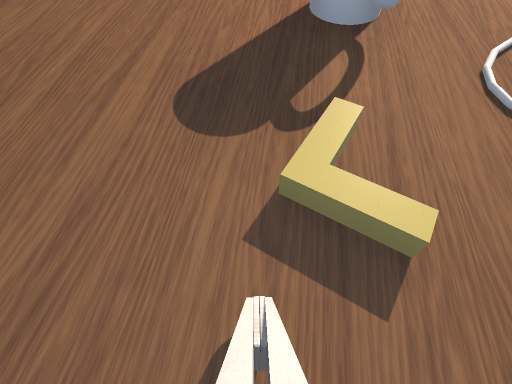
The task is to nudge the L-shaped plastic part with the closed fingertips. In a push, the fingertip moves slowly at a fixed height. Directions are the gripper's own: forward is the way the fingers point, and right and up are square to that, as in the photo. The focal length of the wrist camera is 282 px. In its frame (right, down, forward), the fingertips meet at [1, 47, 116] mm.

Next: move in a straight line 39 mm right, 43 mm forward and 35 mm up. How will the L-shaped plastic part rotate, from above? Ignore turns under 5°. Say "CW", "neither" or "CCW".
neither
